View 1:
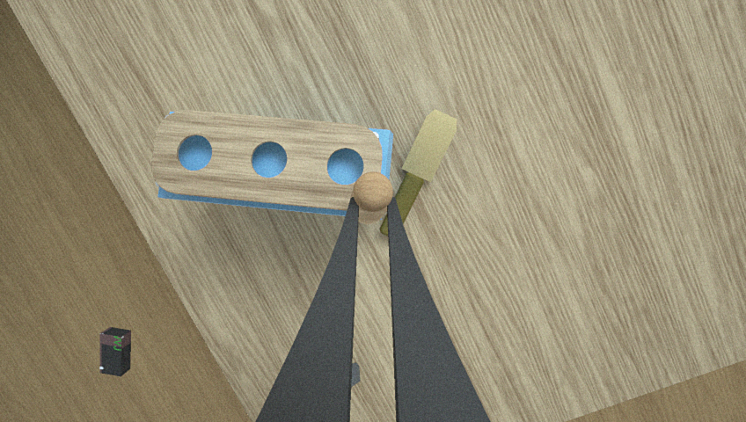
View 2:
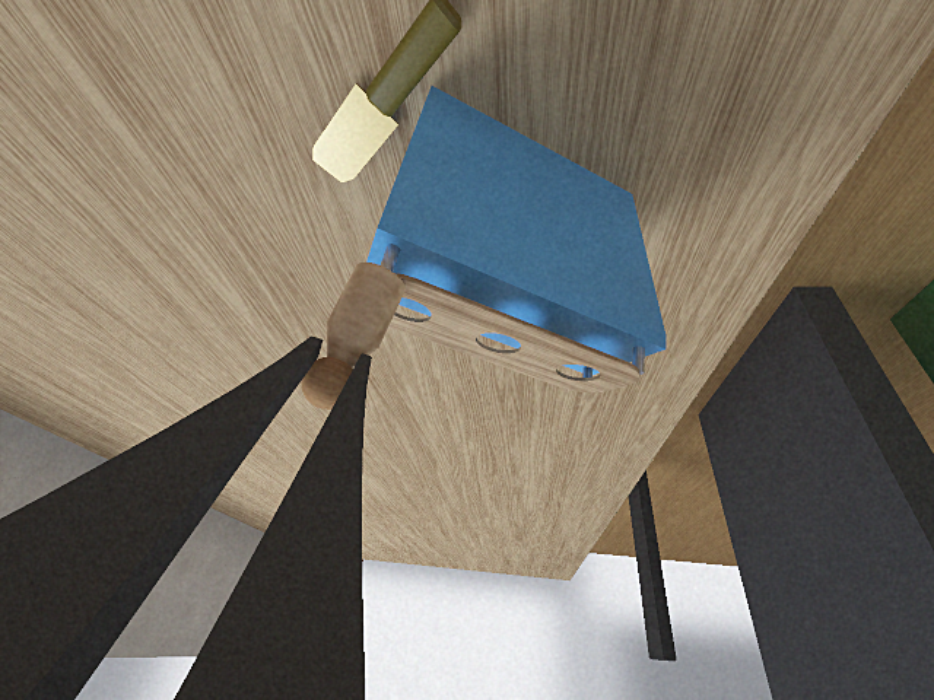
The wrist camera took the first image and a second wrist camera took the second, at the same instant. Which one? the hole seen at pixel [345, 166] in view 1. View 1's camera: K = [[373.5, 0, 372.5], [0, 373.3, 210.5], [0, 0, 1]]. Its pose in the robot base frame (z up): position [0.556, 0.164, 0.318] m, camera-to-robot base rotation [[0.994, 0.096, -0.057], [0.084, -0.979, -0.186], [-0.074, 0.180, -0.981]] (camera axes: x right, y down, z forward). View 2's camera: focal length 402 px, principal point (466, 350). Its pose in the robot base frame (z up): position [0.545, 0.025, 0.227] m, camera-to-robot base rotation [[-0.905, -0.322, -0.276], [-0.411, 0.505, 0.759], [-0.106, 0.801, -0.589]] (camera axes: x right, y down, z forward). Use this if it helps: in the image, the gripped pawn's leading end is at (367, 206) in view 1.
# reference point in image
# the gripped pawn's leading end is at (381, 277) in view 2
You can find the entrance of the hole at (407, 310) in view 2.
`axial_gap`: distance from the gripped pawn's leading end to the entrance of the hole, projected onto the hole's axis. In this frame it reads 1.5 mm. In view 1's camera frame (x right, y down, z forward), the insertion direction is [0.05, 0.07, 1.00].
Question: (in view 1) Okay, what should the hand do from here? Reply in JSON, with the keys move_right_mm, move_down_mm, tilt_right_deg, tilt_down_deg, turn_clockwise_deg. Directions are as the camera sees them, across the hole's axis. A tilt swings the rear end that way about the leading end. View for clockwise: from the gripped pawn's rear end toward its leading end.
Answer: {"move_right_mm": -12.2, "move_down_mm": -21.7, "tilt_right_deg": -7, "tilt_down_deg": 4, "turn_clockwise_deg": 0}
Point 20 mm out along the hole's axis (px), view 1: (339, 158)
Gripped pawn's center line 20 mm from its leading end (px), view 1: (370, 200)
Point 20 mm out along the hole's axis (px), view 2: (393, 355)
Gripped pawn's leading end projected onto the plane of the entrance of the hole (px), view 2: (382, 274)
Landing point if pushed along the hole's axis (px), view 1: (368, 207)
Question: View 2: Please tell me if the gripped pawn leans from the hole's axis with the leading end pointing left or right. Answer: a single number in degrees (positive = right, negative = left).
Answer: 6.5
